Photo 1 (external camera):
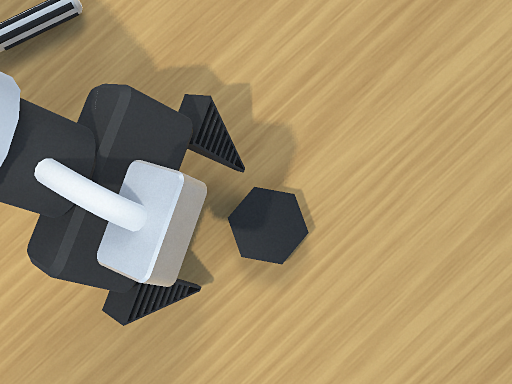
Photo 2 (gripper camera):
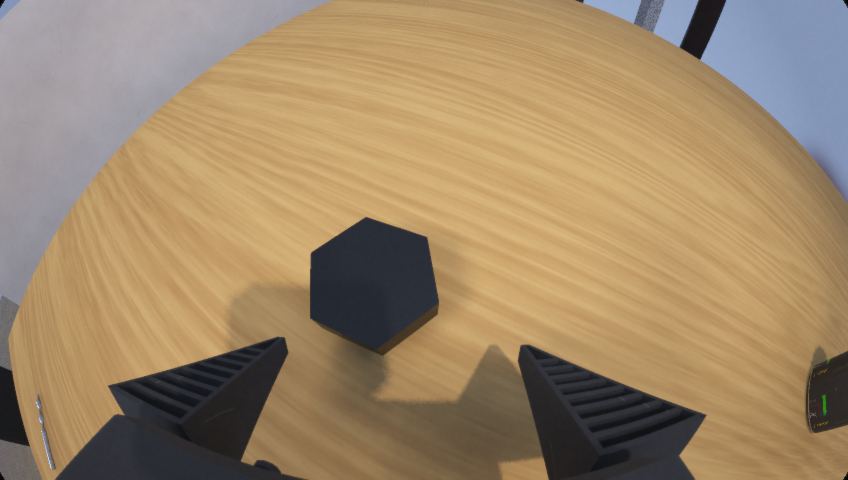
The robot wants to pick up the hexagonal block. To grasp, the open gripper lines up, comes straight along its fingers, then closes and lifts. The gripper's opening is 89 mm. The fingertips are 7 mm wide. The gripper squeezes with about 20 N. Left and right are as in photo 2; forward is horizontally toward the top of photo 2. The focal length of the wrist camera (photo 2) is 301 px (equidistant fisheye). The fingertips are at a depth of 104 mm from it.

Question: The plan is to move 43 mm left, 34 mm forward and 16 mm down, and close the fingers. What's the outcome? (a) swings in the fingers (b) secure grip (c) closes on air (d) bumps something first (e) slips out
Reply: d

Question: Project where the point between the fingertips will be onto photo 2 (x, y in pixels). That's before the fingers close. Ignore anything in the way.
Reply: [314, 283]
